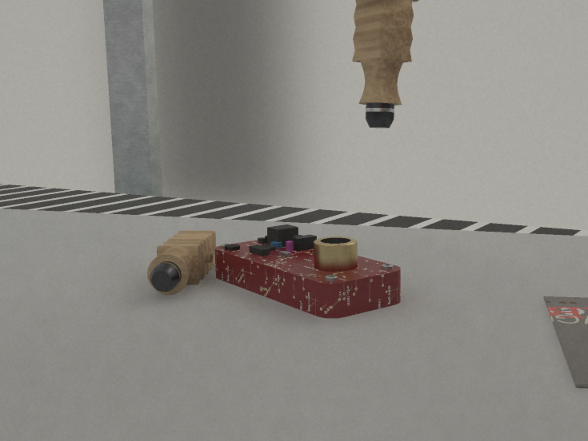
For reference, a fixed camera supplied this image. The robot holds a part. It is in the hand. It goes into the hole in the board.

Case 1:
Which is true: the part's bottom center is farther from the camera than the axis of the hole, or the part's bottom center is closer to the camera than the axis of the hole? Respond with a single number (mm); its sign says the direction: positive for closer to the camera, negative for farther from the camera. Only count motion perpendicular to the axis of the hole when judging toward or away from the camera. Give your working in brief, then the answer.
Bottom at (379, 127), hole at (335, 240)
Gap along the axis ≈ 41.3 mm
Pushed straight in, it lands at (379, 234)
Its miss has a component of 6.1 px farther from the camera
Scale that way ≈ 0.5 px/mm
Offset = 6.1 / 0.5 = 12.2 mm
Answer: -12.2
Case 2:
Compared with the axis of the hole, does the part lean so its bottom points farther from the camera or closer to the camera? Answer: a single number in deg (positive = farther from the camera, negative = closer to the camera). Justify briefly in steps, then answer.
If it were straight, the part would be seen about 87° from end-on
It's seen about 92° from end-on
Its top leans 92 - 87 = 5° farther from the camera, so its bottom points closer to the camera
Answer: -5
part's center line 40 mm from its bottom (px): (383, 21)
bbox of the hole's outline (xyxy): [320, 237, 350, 243]
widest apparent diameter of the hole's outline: 31 px
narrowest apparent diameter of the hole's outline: 6 px
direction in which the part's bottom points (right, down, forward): [-0.03, 1.00, 0.08]
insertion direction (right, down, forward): [0.02, 0.99, 0.17]
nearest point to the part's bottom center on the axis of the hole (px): (333, 130)
